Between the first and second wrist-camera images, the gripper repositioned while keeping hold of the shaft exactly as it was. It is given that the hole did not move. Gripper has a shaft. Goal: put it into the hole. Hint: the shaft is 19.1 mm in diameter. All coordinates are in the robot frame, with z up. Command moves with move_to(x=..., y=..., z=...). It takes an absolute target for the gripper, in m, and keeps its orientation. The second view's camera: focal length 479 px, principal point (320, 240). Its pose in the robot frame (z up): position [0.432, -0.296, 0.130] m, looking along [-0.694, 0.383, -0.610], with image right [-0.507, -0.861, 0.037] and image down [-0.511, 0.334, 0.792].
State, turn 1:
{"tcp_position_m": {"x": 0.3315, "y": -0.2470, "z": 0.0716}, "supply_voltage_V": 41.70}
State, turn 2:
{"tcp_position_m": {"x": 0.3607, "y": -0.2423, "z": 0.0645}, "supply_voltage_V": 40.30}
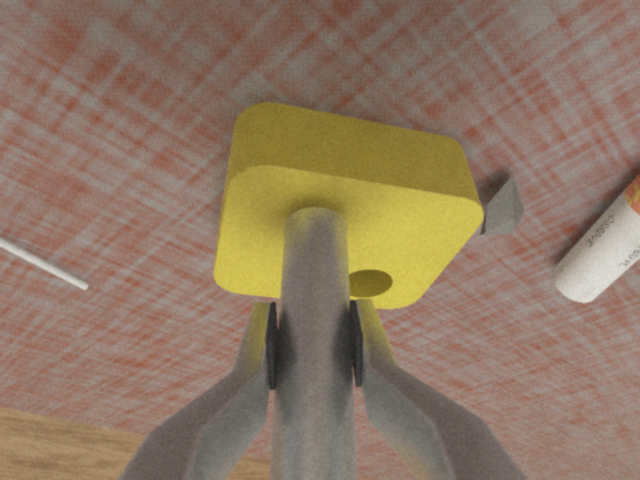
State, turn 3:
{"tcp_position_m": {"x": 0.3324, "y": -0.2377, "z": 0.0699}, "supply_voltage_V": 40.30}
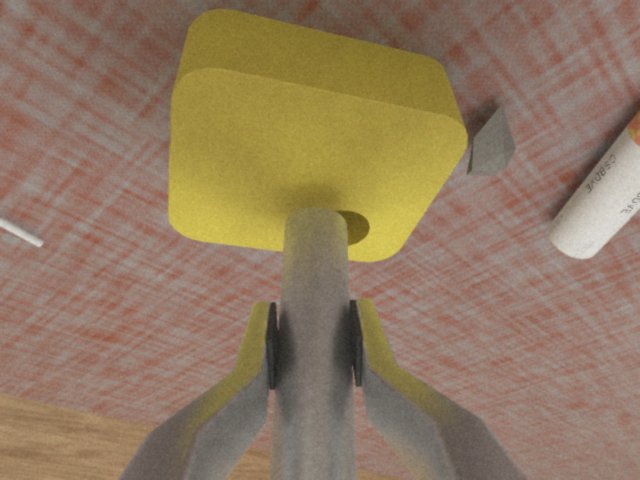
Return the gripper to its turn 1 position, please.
move_to(x=0.3315, y=-0.2470, z=0.0716)

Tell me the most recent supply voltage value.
40.30 V

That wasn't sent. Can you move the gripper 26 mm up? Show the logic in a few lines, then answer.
Now at {"x": 0.3324, "y": -0.2377, "z": 0.0699}
Move by {"x": 0.0000, "y": 0.0000, "z": 0.0260}
x: 0.3324 + 0.0000 = 0.3324
y: -0.2377 + 0.0000 = -0.2377
z: 0.0699 + 0.0260 = 0.0959
So: move_to(x=0.3324, y=-0.2377, z=0.0959)

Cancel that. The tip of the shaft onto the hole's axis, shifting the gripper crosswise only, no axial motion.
move_to(x=0.3167, y=-0.2384, z=0.0699)
